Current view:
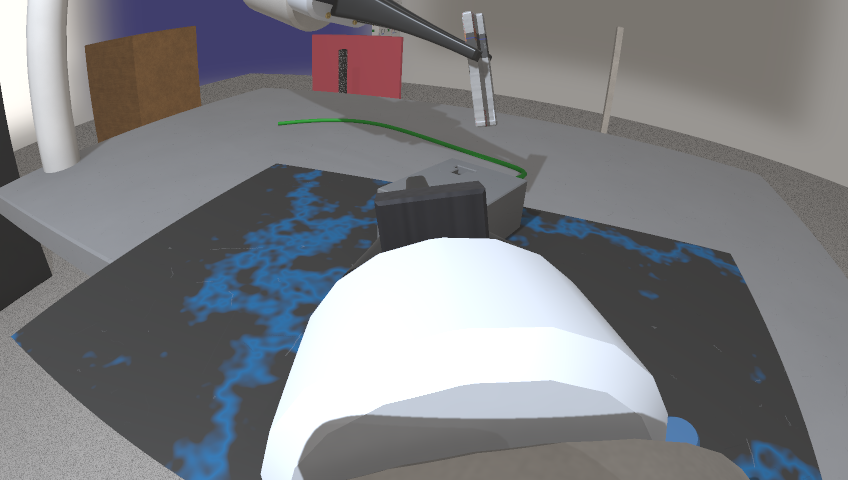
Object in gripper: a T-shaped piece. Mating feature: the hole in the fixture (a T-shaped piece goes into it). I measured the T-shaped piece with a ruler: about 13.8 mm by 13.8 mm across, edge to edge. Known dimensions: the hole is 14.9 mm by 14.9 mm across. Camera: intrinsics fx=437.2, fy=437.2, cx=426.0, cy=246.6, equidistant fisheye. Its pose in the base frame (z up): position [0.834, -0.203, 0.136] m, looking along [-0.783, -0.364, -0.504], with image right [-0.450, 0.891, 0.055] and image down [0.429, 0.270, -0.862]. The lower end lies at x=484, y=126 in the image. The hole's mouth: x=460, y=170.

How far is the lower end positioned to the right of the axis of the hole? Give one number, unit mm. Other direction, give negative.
13

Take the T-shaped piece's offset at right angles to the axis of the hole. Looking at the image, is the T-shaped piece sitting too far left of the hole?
No

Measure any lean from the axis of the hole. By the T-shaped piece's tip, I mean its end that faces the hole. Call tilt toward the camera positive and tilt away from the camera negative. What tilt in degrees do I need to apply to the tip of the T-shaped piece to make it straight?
-14°

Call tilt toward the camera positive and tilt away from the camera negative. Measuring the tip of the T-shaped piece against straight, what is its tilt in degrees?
+14°

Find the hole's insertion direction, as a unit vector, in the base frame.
[0.00, 0.00, -1.00]

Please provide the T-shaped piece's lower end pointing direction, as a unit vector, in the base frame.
[0.16, 0.27, -0.95]

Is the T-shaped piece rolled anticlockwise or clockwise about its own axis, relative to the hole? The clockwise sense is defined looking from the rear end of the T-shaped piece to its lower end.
Anticlockwise

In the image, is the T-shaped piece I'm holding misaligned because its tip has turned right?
Yes

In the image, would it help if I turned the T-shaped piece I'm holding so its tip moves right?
No

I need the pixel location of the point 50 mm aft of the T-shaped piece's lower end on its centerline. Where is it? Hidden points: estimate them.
x=475, y=51

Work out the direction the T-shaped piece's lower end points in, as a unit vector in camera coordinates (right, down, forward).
[0.12, 0.96, 0.25]

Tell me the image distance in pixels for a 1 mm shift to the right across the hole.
1.5

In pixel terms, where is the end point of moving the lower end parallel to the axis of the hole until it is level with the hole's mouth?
x=479, y=172
